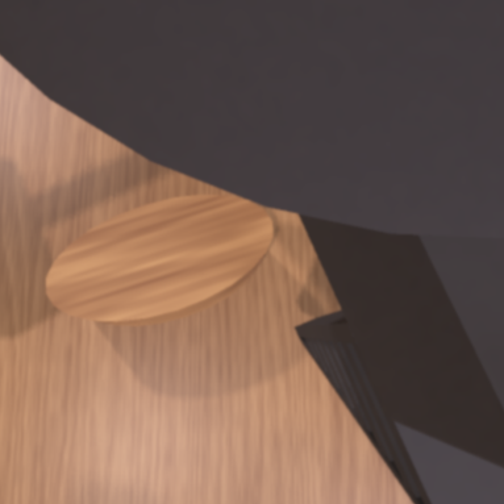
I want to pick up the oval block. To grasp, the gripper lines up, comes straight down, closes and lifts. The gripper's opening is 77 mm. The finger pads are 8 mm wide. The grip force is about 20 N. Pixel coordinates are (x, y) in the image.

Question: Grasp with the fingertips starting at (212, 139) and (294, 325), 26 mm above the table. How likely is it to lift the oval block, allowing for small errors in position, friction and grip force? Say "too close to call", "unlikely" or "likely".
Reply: too close to call
